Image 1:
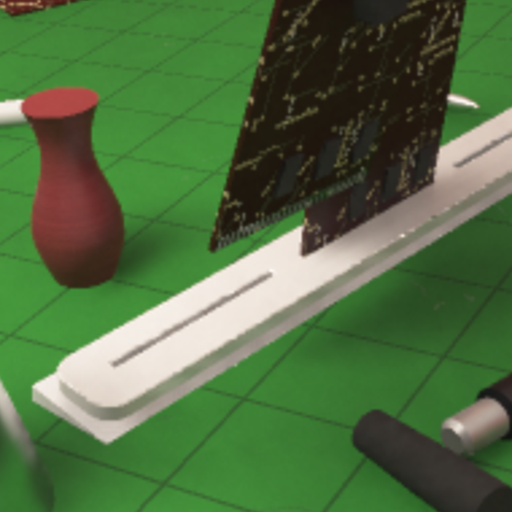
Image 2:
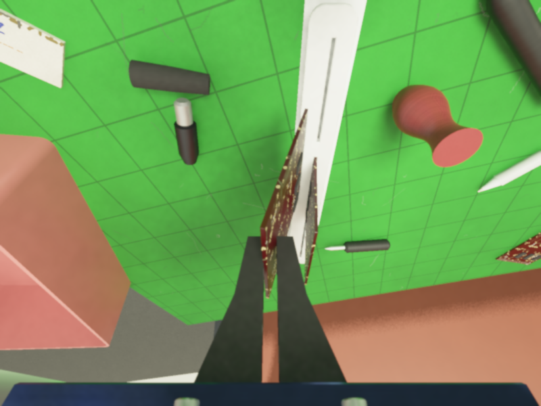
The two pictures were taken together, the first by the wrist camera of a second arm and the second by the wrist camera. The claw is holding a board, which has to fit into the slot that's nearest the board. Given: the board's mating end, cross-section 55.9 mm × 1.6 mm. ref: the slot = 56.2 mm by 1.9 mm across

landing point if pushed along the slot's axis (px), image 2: x=303, y=131
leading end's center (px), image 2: x=301, y=156

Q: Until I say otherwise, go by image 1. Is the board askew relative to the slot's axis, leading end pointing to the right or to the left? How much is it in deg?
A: left, 9°

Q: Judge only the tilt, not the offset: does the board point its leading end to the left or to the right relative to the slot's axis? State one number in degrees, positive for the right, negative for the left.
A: -9
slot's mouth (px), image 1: x=196, y=316
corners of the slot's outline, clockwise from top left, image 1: x=111, y=361, x=268, y=270, x=274, y=274, x=116, y=365
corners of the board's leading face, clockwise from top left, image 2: x=304, y=109, x=308, y=110, x=299, y=191, x=297, y=190
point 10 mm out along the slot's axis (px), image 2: x=325, y=106
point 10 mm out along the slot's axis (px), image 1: x=197, y=284
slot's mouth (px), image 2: x=324, y=97
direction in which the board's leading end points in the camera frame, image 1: [-0.18, 0.71, 0.68]
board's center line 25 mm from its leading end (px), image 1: x=318, y=128

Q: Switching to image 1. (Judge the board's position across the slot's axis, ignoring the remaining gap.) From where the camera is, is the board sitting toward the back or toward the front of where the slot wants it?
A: back

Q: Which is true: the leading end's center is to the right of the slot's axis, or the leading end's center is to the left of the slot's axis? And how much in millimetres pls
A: right, 21.2 mm

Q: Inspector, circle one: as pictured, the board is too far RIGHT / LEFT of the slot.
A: Right
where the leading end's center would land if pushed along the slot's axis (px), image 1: x=281, y=300

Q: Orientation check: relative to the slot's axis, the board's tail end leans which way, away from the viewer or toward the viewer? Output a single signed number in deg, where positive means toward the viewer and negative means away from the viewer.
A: +3

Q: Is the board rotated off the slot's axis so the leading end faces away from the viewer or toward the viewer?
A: away
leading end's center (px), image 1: x=290, y=213

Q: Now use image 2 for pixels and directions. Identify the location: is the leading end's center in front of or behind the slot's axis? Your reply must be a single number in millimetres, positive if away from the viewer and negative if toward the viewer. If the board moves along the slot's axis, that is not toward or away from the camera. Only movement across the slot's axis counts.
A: +19.6

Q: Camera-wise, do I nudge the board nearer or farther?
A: nearer
